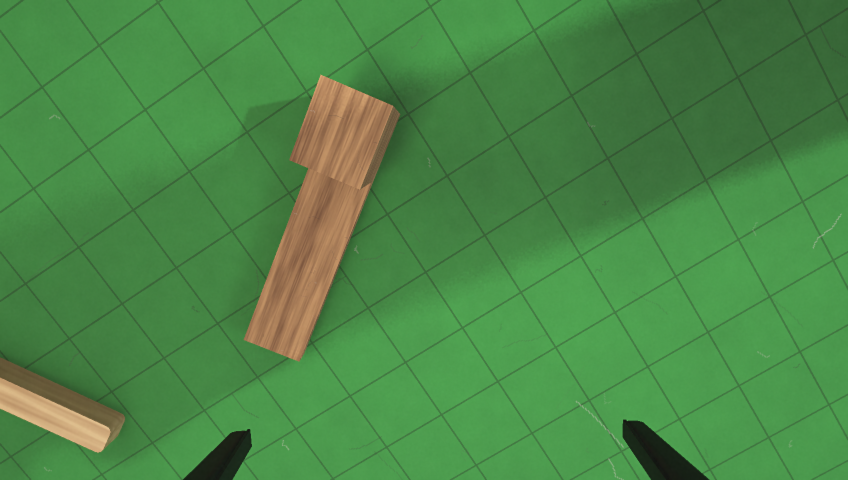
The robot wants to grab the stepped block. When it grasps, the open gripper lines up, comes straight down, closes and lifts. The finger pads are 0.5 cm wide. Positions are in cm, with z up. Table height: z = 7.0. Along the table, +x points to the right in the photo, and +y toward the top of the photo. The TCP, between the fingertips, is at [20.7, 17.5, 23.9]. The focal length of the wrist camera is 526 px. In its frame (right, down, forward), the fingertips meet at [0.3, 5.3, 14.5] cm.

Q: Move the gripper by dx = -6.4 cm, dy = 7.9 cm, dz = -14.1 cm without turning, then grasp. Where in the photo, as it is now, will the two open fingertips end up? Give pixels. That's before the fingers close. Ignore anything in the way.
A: [208, 146] and [406, 140]

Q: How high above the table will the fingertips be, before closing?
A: 2.7 cm

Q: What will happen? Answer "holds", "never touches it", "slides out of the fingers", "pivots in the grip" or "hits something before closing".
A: holds
